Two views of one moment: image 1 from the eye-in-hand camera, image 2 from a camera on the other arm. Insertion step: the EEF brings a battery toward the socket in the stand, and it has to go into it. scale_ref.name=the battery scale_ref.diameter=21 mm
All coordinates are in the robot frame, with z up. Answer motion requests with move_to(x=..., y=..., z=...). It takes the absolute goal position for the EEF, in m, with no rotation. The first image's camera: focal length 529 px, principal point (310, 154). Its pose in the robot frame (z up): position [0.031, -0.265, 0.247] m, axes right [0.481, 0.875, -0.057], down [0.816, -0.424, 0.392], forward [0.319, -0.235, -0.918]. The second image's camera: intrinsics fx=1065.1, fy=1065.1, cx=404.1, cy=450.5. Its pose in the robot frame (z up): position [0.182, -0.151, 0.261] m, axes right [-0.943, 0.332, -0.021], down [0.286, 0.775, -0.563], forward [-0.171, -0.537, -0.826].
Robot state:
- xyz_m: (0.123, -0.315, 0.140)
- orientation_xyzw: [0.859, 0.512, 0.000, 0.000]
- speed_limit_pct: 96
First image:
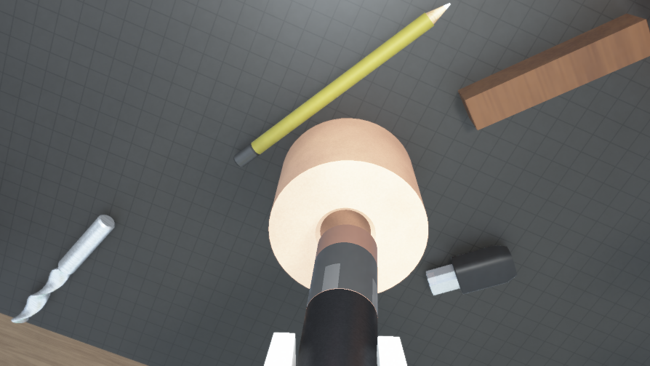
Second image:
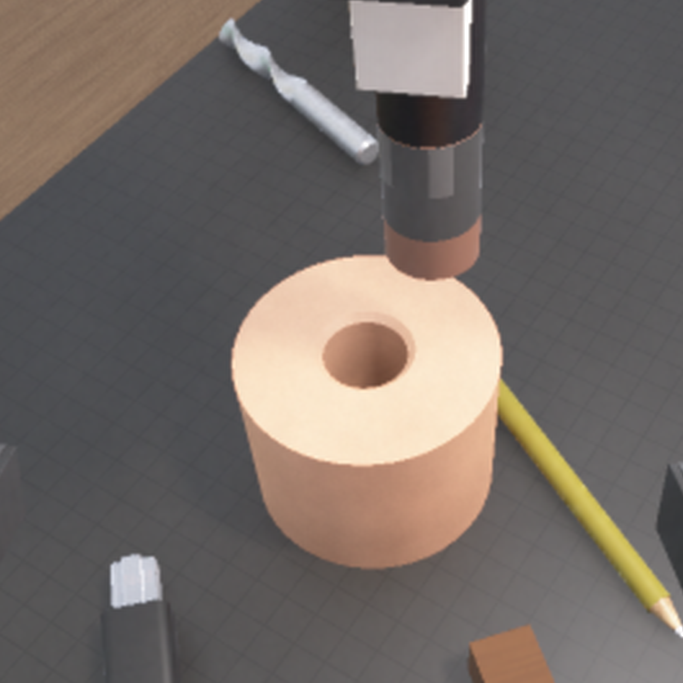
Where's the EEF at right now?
(0.123, -0.315, 0.140)

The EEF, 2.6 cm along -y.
move_to(x=0.123, y=-0.341, z=0.140)

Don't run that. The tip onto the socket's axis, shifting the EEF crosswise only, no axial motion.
move_to(x=0.138, y=-0.323, z=0.140)

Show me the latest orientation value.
[0.859, 0.512, 0.000, 0.000]
